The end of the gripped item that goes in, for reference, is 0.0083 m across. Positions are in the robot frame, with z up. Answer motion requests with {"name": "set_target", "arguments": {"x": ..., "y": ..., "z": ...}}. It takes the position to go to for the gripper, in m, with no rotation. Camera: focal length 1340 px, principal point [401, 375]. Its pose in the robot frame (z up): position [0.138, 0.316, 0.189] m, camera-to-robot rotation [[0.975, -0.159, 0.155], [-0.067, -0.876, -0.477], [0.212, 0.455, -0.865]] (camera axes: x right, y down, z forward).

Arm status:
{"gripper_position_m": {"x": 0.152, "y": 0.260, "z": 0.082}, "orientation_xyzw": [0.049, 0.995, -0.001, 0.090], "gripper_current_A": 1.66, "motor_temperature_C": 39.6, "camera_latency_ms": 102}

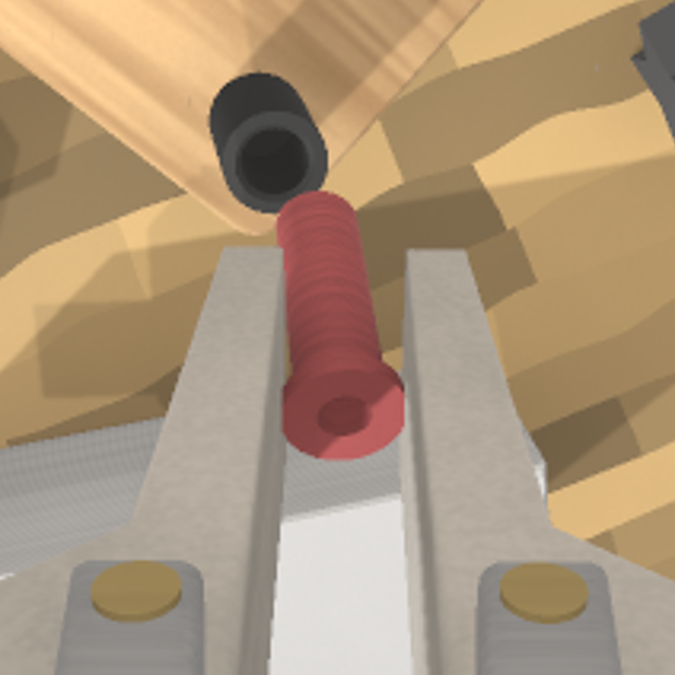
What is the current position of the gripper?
{"x": 0.152, "y": 0.260, "z": 0.082}
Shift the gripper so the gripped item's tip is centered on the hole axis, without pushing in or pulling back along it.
{"name": "set_target", "arguments": {"x": 0.151, "y": 0.256, "z": 0.082}}
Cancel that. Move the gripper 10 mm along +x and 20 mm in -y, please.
{"name": "set_target", "arguments": {"x": 0.162, "y": 0.240, "z": 0.082}}
